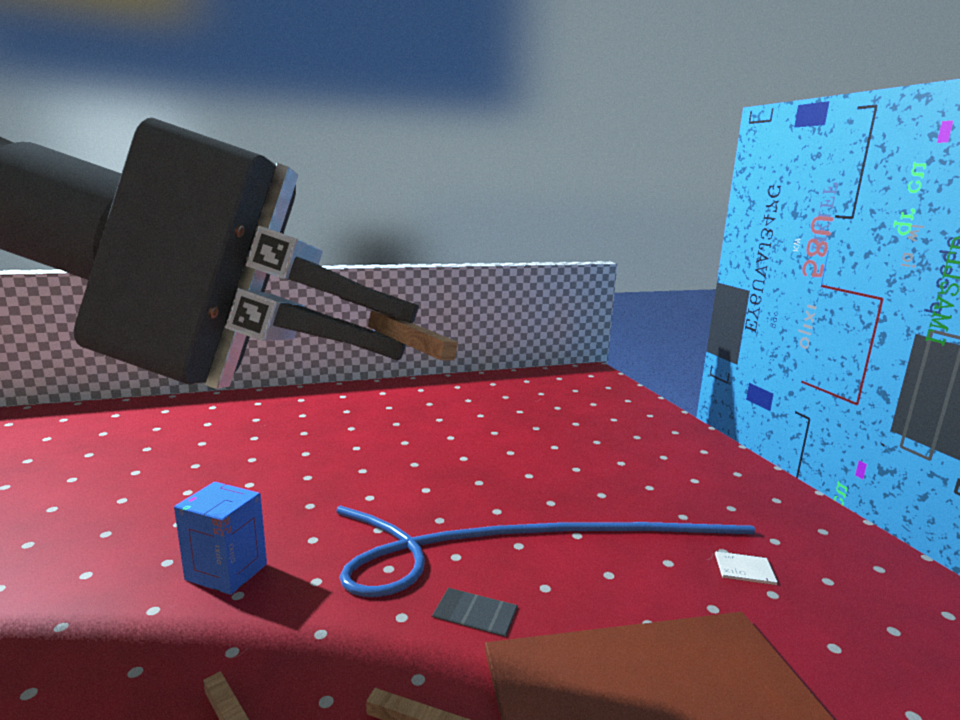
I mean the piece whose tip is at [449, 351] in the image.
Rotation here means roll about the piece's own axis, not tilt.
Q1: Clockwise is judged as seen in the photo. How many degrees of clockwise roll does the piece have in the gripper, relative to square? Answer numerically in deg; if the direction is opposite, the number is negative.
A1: -10.1
